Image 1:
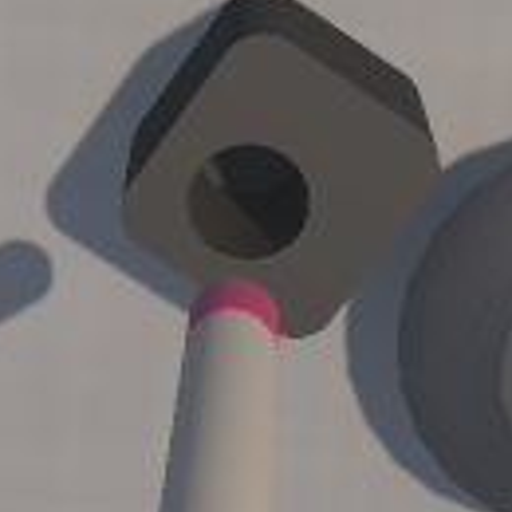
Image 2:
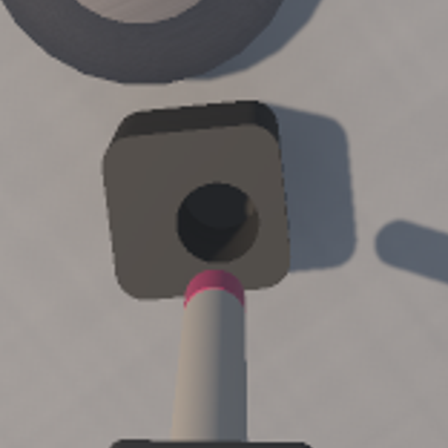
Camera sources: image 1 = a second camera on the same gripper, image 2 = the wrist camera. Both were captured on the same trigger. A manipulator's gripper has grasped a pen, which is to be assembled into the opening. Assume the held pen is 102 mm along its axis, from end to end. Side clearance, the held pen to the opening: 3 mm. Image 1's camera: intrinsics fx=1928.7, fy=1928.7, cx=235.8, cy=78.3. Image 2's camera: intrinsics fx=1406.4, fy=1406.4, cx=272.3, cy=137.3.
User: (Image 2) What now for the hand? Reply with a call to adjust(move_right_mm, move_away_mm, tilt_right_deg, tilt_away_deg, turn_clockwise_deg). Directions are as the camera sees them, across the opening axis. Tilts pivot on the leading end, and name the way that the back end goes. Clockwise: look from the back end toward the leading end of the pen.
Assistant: adjust(-0.9, -1.7, -1, -2, 0)

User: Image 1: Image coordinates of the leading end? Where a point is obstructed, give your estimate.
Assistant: [233, 316]

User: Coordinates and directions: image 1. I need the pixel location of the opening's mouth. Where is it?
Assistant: [248, 202]

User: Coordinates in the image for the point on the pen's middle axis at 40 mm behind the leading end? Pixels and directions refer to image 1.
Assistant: [216, 493]

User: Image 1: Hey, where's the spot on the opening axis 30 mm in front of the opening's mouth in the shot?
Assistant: [250, 293]

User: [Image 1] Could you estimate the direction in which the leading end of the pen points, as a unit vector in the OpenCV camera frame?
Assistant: [0.04, -0.27, 0.96]

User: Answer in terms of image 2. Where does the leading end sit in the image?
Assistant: [215, 295]

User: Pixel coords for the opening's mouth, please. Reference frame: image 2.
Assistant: [217, 223]

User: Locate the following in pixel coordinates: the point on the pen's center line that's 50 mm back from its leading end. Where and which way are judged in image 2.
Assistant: [209, 431]

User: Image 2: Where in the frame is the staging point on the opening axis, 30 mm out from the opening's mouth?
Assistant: [212, 270]

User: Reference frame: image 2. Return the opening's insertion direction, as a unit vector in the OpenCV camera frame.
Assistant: [-0.01, -0.20, 0.98]

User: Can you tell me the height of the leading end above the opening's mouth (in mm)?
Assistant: 38 mm

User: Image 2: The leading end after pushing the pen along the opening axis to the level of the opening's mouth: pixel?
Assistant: [221, 232]

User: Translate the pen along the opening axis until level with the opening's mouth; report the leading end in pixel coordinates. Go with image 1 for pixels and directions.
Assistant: [234, 197]

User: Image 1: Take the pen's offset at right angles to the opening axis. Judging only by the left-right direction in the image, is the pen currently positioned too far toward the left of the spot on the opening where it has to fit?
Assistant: Yes
